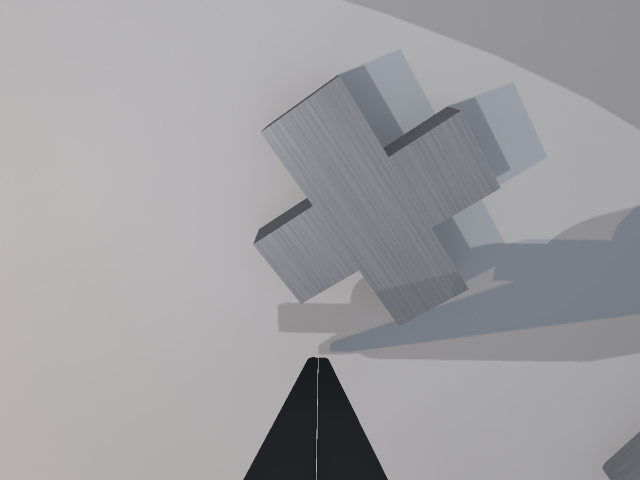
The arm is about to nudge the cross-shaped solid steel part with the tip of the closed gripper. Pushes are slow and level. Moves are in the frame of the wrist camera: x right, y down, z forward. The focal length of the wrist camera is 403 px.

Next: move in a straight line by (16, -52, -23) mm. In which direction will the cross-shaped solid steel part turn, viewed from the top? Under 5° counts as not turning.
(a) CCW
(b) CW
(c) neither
c

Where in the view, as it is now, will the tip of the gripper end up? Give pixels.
(370, 215)

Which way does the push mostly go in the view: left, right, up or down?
up
